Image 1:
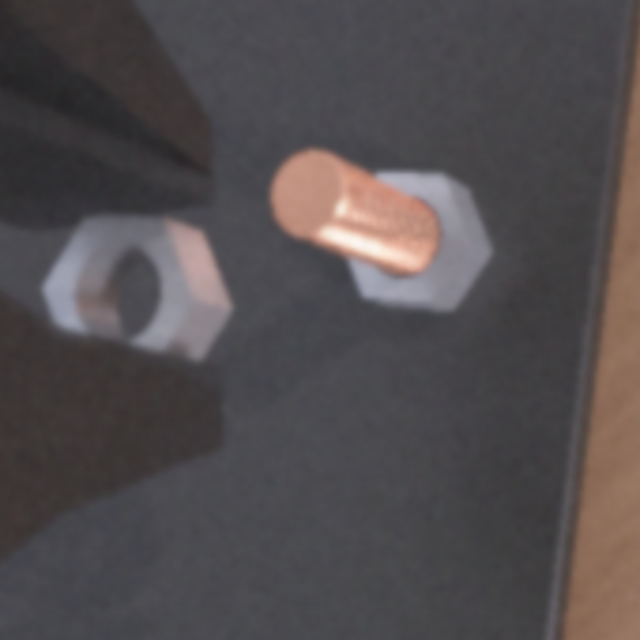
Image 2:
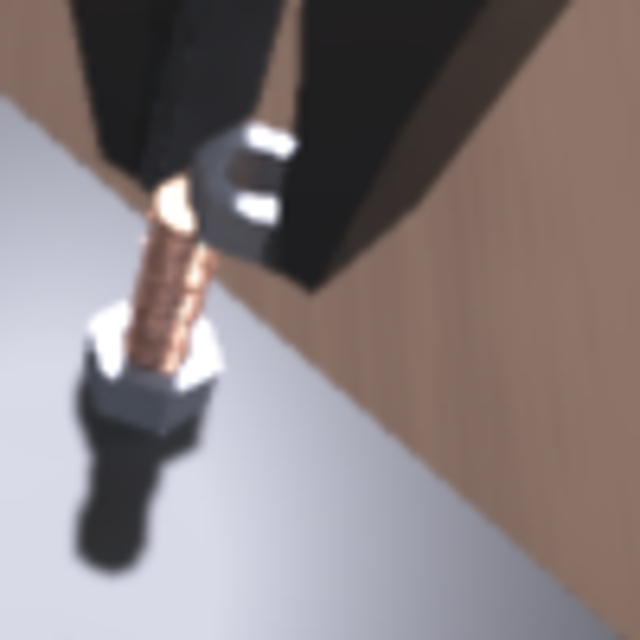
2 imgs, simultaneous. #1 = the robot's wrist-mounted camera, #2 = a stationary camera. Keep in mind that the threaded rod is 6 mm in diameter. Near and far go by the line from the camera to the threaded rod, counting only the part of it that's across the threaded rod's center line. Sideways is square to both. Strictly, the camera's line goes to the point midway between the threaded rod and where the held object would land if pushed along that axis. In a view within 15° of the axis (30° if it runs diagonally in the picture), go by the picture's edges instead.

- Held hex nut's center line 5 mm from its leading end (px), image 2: (262, 174)
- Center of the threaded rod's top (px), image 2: (192, 206)

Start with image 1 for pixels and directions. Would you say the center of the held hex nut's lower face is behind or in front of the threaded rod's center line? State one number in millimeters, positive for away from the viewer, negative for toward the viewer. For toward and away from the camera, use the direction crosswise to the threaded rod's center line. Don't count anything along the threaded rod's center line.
3

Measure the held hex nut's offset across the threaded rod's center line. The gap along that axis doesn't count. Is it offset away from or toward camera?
Away
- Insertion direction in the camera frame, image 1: [0.38, 0.00, 0.93]
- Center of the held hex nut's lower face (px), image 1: (159, 305)
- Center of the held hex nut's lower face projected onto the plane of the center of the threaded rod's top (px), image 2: (226, 301)

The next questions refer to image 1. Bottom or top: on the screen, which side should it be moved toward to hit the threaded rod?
top
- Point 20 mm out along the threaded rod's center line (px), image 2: (240, 21)

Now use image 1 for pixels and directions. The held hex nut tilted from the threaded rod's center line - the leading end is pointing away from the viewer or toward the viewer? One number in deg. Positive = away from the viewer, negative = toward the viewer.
1
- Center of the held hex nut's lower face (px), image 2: (248, 221)
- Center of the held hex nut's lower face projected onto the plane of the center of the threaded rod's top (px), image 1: (226, 324)
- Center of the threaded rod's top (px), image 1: (308, 192)
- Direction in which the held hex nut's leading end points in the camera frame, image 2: [-0.11, 0.70, 0.70]
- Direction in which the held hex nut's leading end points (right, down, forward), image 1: [0.35, -0.01, 0.94]
